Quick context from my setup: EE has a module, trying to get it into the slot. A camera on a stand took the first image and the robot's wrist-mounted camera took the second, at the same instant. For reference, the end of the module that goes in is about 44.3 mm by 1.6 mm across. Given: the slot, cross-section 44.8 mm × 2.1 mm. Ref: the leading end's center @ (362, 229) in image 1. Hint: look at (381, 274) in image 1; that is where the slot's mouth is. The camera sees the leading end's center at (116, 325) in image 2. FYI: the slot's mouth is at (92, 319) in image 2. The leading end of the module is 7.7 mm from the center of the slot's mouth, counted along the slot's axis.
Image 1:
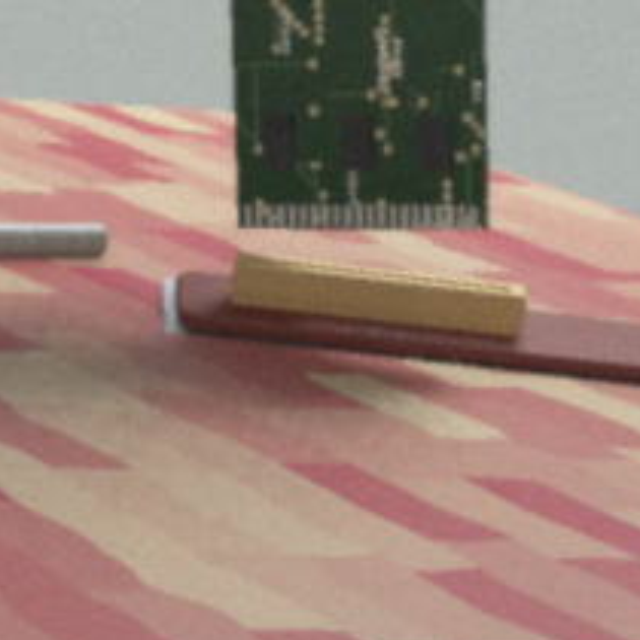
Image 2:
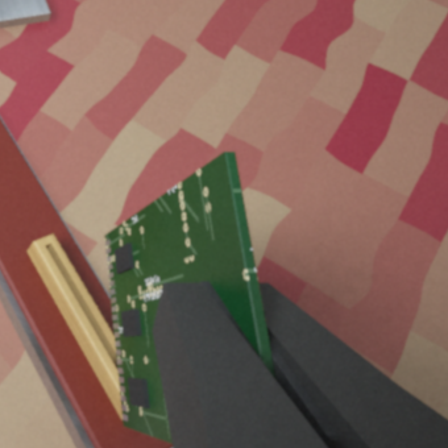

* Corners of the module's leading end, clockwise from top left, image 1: (239, 229), (242, 228), (488, 229), (484, 230)
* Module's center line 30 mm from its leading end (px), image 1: (357, 48)
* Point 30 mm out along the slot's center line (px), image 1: (408, 102)
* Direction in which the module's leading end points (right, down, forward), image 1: [0.04, 0.97, 0.23]
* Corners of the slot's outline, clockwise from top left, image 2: (44, 245), (51, 242), (145, 403), (138, 407)
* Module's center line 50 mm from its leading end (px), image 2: (211, 310)
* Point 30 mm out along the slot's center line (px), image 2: (142, 278)
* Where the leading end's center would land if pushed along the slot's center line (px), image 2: (104, 334)
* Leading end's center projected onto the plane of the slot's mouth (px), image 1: (355, 272)

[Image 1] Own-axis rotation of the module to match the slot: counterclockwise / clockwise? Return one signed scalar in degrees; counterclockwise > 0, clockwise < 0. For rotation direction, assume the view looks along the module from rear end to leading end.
24

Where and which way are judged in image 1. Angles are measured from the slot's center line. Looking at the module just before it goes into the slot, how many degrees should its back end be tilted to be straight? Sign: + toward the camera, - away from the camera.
+11°

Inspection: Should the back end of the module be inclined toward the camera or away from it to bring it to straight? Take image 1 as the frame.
The back end should be inclined 11° toward the camera.

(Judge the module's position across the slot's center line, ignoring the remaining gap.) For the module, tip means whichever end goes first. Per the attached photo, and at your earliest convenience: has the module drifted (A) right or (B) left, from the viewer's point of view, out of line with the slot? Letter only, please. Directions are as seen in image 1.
B

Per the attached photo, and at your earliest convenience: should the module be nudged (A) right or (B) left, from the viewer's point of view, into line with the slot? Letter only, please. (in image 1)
A

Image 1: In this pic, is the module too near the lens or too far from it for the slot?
Too near

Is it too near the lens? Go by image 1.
Yes
